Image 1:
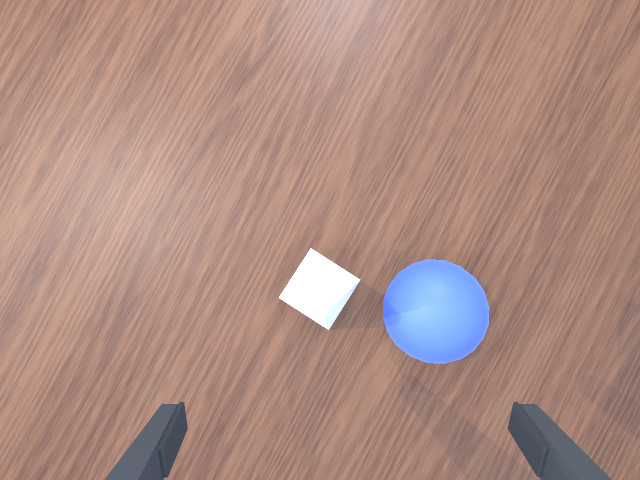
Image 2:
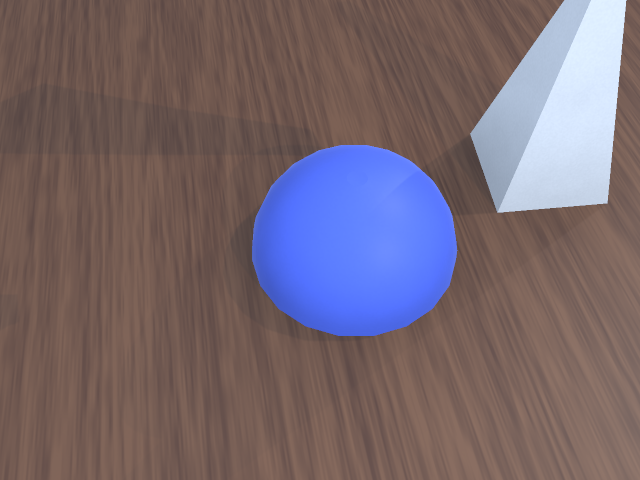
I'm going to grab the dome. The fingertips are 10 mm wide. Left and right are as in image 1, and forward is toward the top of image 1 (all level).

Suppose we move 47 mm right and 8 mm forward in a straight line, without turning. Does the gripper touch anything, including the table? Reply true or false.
false
